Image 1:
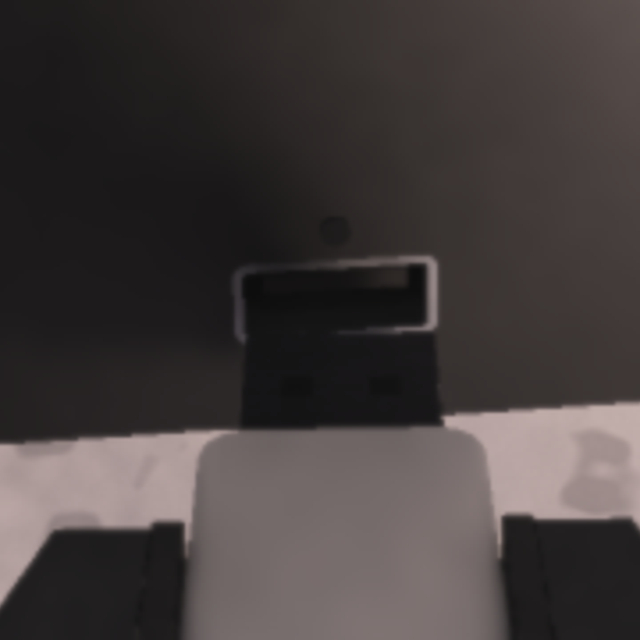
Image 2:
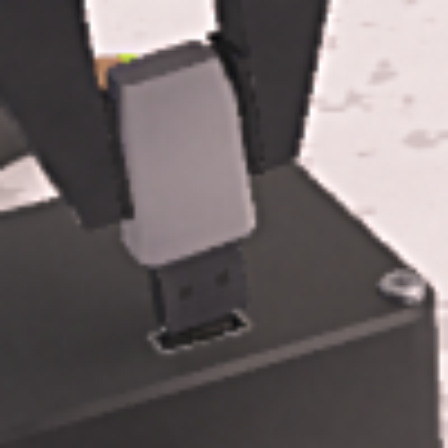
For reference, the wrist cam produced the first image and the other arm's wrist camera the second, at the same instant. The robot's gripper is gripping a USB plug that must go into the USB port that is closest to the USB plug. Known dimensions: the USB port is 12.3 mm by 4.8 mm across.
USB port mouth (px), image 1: (336, 299)
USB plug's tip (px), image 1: (340, 360)
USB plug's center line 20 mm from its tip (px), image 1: (344, 590)
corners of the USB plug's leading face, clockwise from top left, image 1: (246, 332), (434, 328), (434, 389), (248, 392)
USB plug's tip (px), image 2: (203, 314)
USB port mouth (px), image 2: (200, 331)
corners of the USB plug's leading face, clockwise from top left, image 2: (156, 321), (237, 292), (251, 307), (169, 336)
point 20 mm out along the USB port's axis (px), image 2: (188, 200)
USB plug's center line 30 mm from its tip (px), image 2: (170, 116)
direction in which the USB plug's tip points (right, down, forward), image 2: [0.10, 0.86, 0.50]
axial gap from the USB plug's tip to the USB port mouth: 3.8 mm
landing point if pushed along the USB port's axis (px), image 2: (206, 338)
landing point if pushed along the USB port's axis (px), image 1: (336, 326)

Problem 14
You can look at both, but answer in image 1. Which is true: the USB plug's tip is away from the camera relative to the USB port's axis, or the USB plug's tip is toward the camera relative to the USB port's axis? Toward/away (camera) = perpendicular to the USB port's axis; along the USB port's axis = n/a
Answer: away

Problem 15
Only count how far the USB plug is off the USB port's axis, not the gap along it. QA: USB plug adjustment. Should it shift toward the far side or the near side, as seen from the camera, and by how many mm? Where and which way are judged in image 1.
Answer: Near side, 2.0 mm

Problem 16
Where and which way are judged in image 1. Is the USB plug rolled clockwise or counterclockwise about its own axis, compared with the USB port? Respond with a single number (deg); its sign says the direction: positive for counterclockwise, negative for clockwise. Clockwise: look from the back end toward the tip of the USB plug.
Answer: 0
